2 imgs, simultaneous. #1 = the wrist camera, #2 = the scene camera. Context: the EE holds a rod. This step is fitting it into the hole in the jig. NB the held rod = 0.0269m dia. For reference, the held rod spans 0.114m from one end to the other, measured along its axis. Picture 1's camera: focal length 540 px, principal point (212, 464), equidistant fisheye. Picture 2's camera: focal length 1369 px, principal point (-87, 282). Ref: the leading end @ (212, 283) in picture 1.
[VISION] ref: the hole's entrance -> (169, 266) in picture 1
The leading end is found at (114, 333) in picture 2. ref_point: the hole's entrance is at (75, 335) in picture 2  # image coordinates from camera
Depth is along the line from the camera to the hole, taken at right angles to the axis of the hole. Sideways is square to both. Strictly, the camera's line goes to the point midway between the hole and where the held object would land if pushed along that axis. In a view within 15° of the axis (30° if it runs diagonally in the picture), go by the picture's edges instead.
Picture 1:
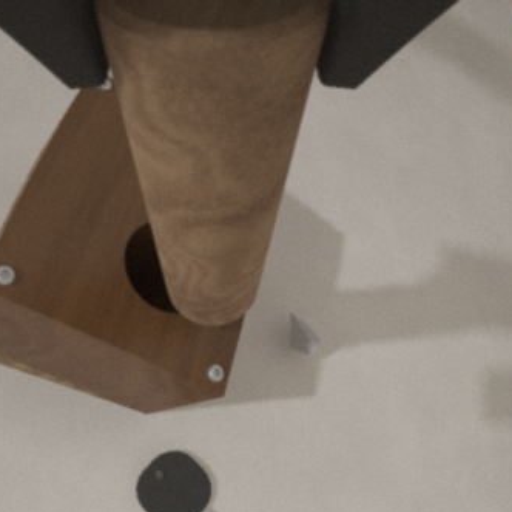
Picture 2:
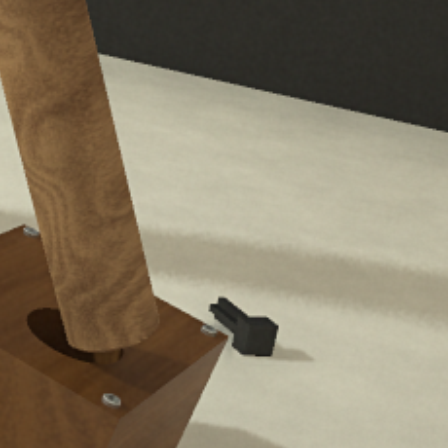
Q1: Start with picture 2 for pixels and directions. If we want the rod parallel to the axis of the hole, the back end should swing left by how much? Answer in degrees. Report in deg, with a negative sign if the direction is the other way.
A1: -34
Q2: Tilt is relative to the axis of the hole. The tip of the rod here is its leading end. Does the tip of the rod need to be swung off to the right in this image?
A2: No.
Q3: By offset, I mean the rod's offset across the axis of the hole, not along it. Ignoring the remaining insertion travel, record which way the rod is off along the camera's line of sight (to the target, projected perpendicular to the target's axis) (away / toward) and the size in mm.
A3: Toward, 6 mm
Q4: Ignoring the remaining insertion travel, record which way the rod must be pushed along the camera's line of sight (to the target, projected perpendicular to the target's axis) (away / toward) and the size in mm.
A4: Away, 6 mm
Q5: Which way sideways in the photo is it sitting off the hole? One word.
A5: right
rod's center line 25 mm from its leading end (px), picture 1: (212, 251)
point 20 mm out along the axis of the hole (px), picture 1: (205, 242)
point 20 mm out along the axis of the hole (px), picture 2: (99, 277)
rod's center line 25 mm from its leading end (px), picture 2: (94, 253)
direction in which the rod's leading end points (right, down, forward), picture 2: [0.27, 0.91, 0.31]
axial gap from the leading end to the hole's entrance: 8 mm
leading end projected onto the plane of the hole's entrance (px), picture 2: (104, 357)
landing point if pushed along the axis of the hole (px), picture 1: (198, 291)
